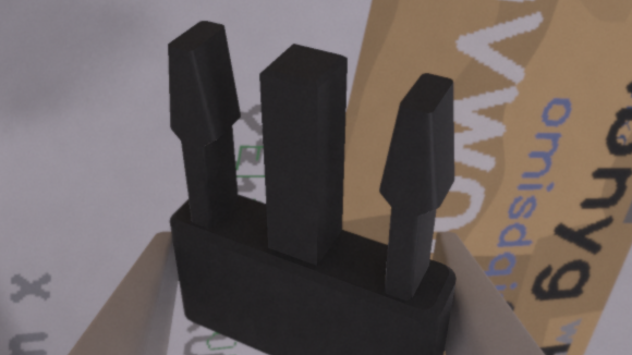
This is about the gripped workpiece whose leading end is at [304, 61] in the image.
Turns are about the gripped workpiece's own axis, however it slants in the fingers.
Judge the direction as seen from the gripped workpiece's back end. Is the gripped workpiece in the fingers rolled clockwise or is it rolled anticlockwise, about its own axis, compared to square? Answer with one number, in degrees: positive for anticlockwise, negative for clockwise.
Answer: 27.3
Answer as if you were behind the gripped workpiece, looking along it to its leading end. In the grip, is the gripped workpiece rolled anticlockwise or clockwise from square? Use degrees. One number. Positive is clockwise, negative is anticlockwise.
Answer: -27.3
